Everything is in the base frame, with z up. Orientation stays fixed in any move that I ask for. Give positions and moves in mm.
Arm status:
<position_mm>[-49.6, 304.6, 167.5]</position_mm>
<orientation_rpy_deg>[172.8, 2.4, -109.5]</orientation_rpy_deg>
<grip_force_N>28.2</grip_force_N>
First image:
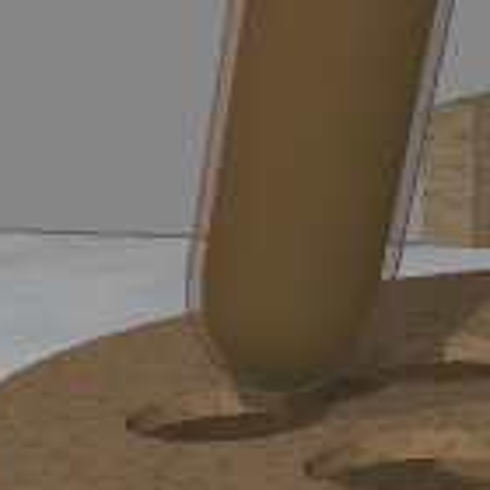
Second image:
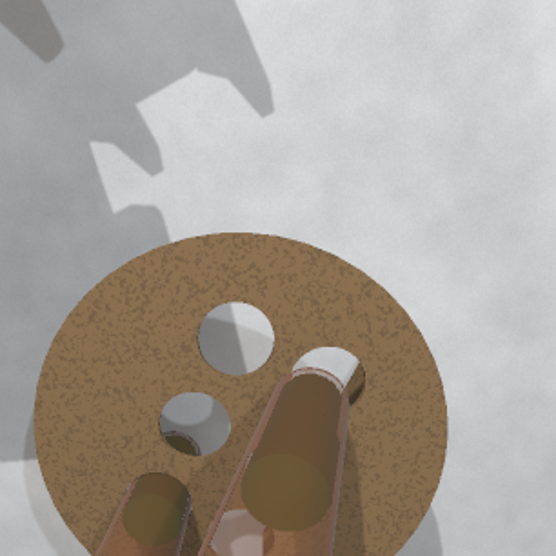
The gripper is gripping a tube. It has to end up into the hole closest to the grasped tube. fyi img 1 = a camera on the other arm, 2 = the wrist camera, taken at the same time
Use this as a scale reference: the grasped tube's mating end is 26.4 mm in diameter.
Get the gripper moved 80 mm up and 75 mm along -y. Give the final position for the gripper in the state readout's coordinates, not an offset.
[-49.6, 229.6, 247.5]
